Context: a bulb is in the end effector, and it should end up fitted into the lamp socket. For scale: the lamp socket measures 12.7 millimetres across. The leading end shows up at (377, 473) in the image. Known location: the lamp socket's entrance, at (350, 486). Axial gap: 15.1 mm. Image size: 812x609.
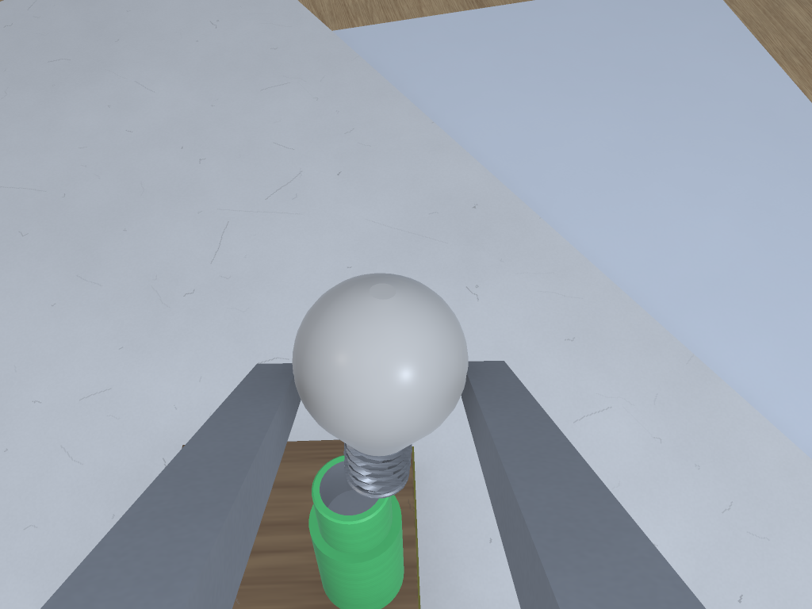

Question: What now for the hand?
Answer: Tilt the bulb's tail end 4° left and 6° towards the camera, pivoting on its leading end. Move the bulb 5 mm left and 7 mm away from the camera. Then push it straight in.

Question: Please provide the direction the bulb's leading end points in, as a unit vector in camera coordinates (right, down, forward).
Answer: [-0.04, 0.78, 0.62]

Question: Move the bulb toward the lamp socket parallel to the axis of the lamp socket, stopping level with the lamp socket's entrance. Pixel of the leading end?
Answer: (380, 514)

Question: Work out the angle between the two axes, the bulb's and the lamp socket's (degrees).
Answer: 7°
